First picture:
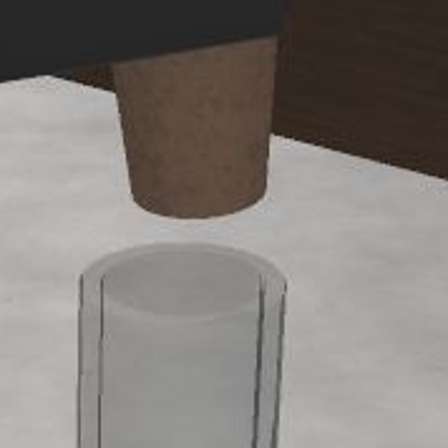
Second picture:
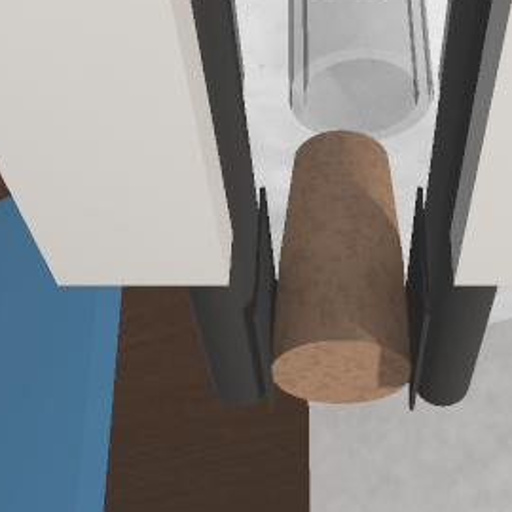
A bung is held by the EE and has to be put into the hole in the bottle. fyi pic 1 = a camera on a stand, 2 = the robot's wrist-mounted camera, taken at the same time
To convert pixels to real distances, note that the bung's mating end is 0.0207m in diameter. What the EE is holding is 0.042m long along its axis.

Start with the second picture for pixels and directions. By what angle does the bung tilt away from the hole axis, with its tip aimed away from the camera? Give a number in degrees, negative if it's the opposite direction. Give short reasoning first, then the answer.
If it were straight, the bung would be seen about 55° from end-on
It's seen about 50° from end-on
Its rear end leans 55 - 50 = 5° toward the camera, so its tip points away from the camera
So: 5
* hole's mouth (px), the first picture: [183, 281]
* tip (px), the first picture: [199, 190]
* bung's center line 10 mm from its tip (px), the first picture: [196, 117]
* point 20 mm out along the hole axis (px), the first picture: [189, 138]
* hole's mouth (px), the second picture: [361, 98]
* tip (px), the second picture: [341, 162]
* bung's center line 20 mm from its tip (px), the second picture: [341, 254]
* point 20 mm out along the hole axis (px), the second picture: [365, 188]
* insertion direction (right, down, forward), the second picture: [-0.03, -0.91, 0.42]
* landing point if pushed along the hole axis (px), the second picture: [339, 98]
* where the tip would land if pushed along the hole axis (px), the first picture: [195, 294]
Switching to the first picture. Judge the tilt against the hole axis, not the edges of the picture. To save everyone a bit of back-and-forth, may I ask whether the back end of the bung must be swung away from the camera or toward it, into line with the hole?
Away
